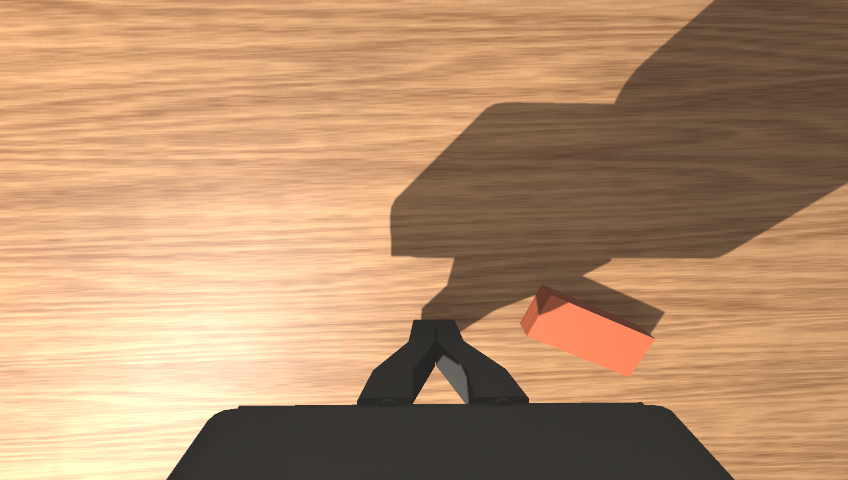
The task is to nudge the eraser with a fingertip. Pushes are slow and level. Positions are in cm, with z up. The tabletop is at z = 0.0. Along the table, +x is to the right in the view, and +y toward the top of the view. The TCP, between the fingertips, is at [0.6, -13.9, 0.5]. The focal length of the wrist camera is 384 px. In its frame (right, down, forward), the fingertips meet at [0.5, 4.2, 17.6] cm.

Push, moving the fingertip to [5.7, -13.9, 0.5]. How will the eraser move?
It slides along with almost no turn.

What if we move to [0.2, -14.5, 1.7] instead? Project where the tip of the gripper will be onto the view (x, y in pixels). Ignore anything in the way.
[424, 359]
